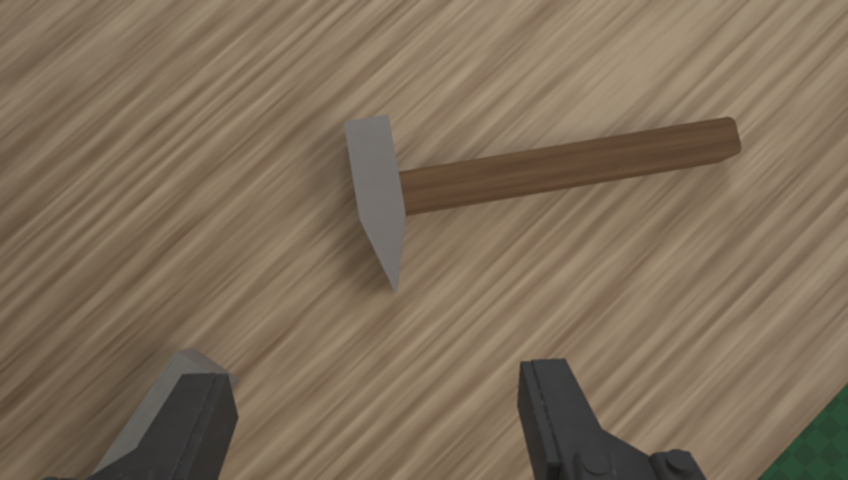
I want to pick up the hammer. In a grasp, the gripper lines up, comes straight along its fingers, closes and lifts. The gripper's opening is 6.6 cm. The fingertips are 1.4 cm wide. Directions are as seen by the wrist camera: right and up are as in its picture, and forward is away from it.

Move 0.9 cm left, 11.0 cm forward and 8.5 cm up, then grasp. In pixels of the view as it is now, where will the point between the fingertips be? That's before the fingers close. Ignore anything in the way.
(377, 120)

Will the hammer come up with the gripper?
No.
